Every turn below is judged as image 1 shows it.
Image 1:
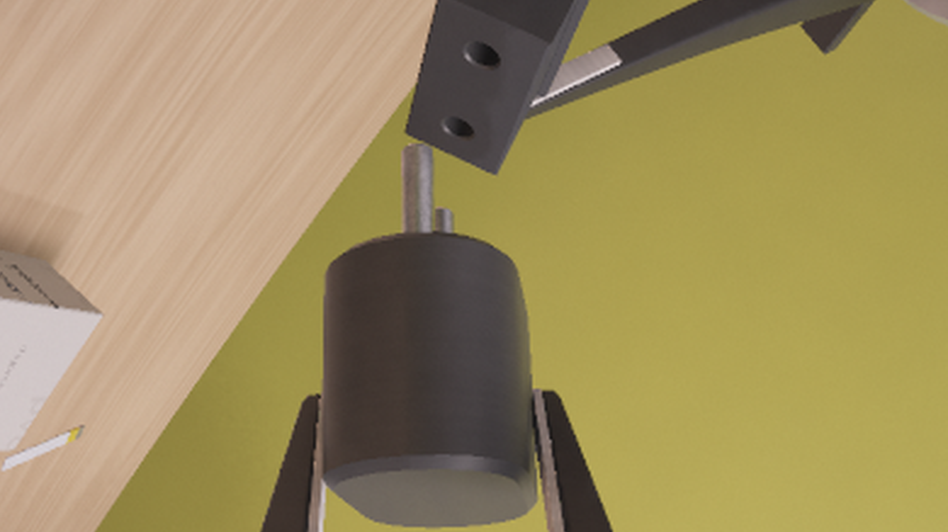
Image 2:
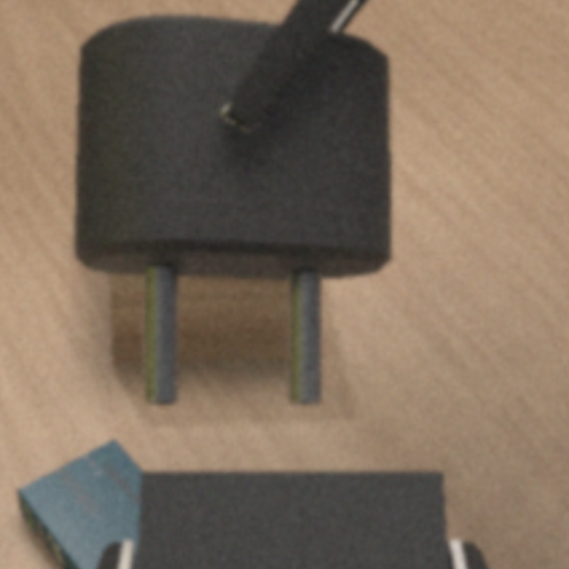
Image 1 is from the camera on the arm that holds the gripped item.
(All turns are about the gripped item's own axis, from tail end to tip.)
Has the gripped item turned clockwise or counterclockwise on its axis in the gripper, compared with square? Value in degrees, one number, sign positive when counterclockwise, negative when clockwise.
10
